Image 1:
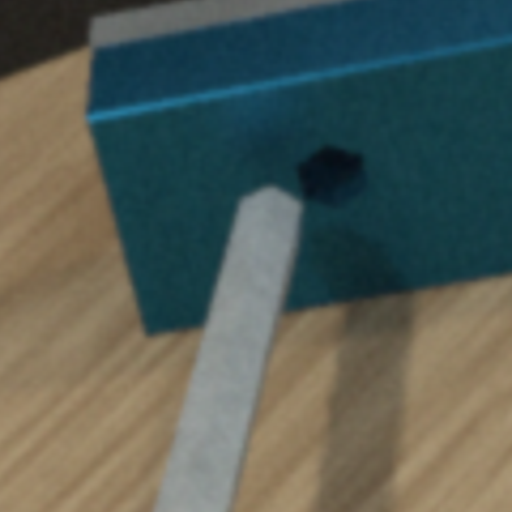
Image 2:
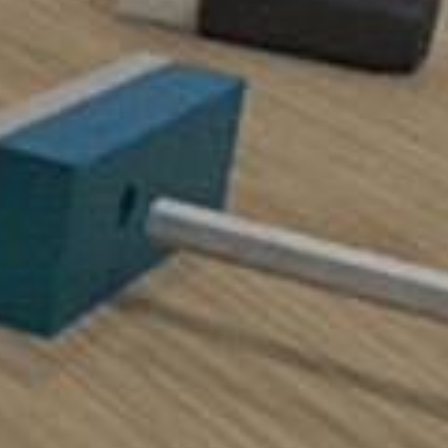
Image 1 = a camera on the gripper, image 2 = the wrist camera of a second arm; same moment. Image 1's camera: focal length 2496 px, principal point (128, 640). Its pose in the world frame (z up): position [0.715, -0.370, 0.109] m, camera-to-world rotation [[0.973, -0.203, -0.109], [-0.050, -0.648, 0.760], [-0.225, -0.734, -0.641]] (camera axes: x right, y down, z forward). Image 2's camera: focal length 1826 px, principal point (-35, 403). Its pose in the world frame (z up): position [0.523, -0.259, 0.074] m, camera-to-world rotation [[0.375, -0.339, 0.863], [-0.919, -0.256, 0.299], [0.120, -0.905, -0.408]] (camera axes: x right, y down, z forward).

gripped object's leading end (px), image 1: (271, 214)
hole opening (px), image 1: (332, 177)
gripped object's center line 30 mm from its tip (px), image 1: (208, 457)
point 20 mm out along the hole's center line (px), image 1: (339, 330)
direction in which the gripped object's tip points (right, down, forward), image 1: [0.18, -0.64, 0.74]
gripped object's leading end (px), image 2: (154, 219)
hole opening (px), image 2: (126, 206)
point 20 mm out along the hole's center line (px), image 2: (292, 251)
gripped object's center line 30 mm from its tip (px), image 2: (407, 288)
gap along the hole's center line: 5.1 mm
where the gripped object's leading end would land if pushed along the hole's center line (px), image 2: (112, 208)
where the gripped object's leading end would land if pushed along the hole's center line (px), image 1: (271, 178)

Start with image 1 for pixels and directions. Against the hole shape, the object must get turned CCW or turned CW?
CCW

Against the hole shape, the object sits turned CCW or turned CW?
CW

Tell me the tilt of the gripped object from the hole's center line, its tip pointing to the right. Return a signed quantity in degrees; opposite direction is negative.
8.1

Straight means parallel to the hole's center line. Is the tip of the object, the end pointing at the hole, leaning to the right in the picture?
Yes

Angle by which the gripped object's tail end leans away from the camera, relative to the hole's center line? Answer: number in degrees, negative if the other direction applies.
-1.2

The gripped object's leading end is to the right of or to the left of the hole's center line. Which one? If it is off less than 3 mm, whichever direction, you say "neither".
left

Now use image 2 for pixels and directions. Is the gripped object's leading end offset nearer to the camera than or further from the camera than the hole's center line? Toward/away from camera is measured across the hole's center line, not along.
nearer
